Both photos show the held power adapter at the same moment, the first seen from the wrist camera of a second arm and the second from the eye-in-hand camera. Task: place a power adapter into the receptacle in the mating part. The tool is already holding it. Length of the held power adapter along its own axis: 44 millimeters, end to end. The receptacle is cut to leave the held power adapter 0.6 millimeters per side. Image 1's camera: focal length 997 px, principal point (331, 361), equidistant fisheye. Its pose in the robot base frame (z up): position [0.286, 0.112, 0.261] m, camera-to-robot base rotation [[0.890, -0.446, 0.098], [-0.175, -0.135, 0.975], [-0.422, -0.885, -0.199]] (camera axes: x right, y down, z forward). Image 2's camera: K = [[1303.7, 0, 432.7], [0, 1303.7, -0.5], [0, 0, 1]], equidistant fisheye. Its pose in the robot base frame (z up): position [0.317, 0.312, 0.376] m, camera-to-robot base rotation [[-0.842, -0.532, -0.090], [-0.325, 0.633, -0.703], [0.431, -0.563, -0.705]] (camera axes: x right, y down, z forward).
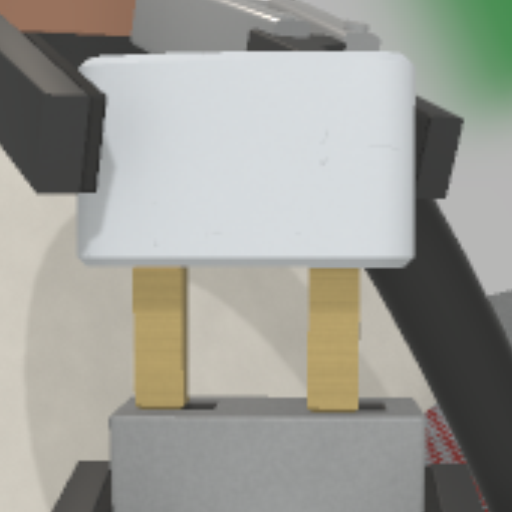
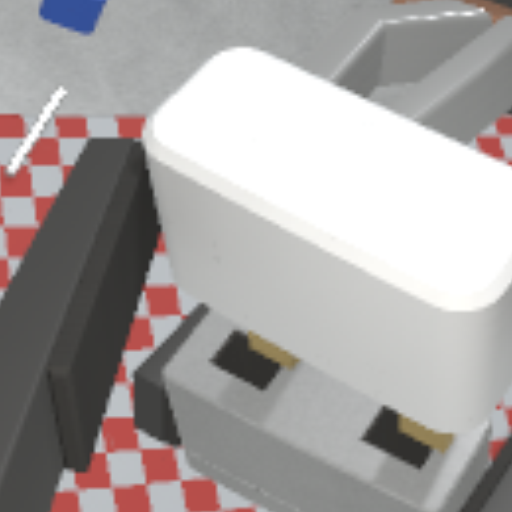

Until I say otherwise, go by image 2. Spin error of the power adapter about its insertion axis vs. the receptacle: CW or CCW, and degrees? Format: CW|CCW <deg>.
CW 3
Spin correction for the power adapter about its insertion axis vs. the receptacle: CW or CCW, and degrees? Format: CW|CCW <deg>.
CCW 3
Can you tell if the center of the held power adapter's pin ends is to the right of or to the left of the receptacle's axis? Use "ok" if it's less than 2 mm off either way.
Right
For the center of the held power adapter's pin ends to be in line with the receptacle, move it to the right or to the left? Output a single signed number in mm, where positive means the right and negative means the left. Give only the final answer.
-3.7
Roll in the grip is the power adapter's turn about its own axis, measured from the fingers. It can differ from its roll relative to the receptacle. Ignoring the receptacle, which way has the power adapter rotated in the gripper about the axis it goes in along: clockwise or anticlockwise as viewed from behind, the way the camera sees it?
clockwise
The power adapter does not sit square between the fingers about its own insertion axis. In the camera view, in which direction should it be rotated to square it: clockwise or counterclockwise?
Counterclockwise
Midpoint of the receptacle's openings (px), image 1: (268, 406)
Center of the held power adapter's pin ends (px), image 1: (247, 408)
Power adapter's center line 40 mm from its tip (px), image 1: (247, 92)
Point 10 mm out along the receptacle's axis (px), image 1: (268, 329)
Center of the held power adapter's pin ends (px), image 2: (353, 390)
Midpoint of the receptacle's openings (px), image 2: (324, 397)
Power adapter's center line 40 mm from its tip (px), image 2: (343, 185)
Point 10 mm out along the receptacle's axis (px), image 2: (320, 354)
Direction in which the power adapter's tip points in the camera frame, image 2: [-0.02, 0.74, 0.67]
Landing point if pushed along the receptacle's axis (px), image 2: (353, 391)
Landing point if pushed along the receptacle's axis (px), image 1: (247, 409)
